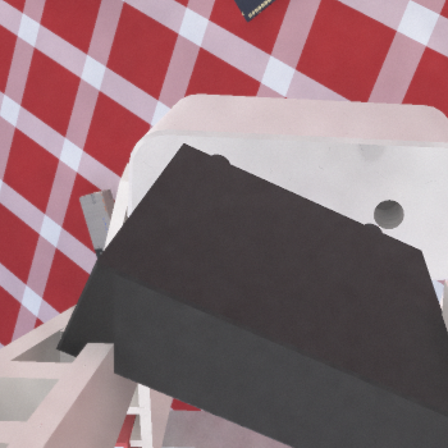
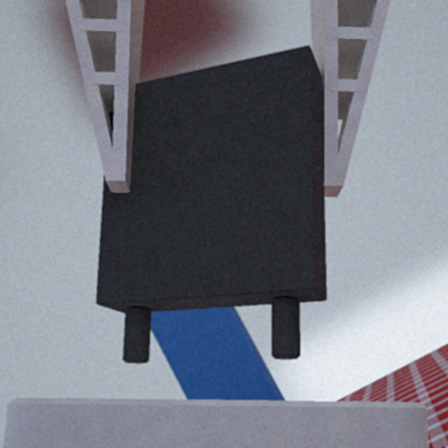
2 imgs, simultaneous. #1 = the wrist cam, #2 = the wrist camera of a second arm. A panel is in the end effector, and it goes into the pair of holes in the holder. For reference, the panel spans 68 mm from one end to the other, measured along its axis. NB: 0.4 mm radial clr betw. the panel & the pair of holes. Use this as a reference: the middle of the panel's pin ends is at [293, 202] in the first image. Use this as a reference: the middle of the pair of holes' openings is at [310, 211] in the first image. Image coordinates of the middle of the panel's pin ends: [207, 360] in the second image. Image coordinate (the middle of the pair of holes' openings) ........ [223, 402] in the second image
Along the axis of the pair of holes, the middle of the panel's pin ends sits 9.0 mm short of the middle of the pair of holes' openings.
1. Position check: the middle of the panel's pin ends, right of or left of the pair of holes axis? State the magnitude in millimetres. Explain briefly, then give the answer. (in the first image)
Leading end at [293, 202], pair of holes at [310, 211]
Gap along the axis ≈ 9.0 mm
Pushed straight in, it lands at [295, 188]
Its miss has a component of 16.8 px left
Scale that way ≈ 4.43 px/mm
Offset = 16.8 / 4.43 = 3.8 mm
Final answer: 3.8 mm left
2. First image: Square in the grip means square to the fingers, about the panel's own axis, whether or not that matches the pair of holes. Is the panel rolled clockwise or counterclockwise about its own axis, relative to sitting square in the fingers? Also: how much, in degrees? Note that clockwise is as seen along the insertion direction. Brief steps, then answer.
Across its leading end, its midline runs from [204, 161] to [381, 241]
Square in the fingers, that would run from [195, 197] to [390, 206]
So it's rolled about 23° clockwise
Final answer: 23° clockwise
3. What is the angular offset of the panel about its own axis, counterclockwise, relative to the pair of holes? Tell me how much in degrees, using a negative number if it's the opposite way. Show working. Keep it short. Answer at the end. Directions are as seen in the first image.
Across its leading end, its midline runs from [204, 161] to [381, 241]
Matched to the pair of holes, that would run from [195, 197] to [390, 206]
So it's rolled about 23° clockwise
Final answer: -23
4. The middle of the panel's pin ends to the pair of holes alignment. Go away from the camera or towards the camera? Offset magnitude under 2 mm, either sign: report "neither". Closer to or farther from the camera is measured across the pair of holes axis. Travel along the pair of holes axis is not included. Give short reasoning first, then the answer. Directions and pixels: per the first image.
The first image: leading end at [293, 202], pair of holes at [310, 211]
The second image: leading end at [207, 360], pair of holes at [223, 402]
Let g be the gap along the axis, d the offset away from the first image's camera, and s the offset to the right in the first image
s ≈ -3.8 mm
In the first image it looks -1.8 mm out along the axis: 0.34 g + 0.94 d + 0.03 s = -1.8
In the second image it looks 8.8 mm out along the axis: 1.0 g + 0.02 d = 8.8
Solving: g = 8.9 mm, d = -5.0 mm
Final answer: away
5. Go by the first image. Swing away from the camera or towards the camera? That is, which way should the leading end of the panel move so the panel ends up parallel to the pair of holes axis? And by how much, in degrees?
0°
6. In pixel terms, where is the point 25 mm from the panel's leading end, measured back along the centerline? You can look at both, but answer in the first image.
[288, 248]
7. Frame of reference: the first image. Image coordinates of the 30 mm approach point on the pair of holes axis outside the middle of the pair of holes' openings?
[307, 267]
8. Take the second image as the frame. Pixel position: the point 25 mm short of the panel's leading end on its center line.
[209, 250]
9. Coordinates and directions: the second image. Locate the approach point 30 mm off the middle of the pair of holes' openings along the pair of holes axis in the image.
[225, 261]
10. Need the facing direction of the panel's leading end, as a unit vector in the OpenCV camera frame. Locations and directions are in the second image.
[-0.01, 0.98, -0.20]
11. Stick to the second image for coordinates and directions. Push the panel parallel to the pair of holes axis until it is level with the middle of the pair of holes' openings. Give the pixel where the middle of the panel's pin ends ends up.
[206, 402]
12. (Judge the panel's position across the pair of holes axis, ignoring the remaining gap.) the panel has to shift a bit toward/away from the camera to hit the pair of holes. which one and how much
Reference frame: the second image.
toward, 5.1 mm
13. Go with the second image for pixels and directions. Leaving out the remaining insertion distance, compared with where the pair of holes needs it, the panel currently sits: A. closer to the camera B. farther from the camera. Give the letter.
B
